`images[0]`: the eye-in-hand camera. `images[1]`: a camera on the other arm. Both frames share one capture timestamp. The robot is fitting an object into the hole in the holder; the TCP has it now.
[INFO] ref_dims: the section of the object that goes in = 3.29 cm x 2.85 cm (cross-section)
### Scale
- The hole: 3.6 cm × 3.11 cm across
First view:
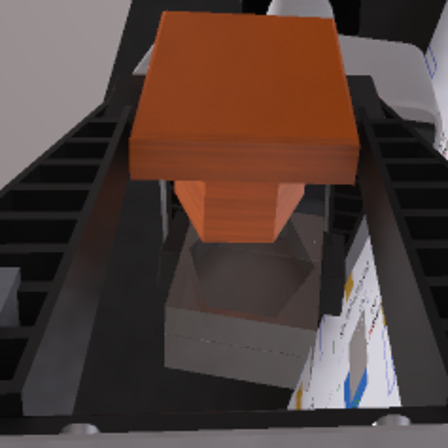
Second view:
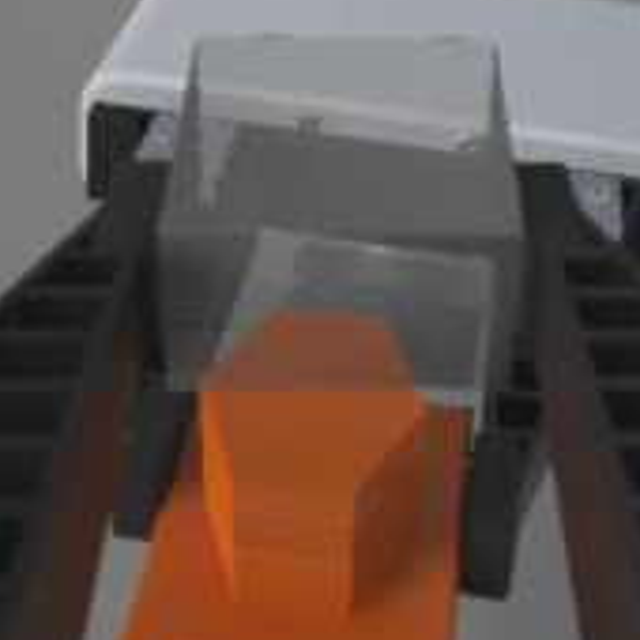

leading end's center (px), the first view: [239, 193]
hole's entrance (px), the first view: [251, 257]
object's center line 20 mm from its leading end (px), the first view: [243, 131]
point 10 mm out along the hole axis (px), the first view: [253, 231]
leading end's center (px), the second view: [312, 393]
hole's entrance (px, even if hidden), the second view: [341, 272]
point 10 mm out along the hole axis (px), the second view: [340, 328]
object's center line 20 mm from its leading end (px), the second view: [311, 486]
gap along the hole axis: 30.1 mm
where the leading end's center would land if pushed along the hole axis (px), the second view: [313, 234]
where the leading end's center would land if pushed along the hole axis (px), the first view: [233, 276]
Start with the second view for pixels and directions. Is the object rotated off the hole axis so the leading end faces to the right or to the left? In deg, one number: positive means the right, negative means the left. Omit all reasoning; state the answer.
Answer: 0.0
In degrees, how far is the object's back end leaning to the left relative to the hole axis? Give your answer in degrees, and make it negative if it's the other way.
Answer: 0.0
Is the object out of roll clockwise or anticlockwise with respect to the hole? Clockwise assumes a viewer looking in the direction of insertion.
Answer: anticlockwise
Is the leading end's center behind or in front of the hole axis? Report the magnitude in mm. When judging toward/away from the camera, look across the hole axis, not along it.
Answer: behind, 6.4 mm
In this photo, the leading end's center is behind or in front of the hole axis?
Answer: behind
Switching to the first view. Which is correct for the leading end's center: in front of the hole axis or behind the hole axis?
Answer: in front
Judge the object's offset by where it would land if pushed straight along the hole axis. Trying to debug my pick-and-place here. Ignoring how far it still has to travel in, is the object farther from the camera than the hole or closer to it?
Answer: Closer
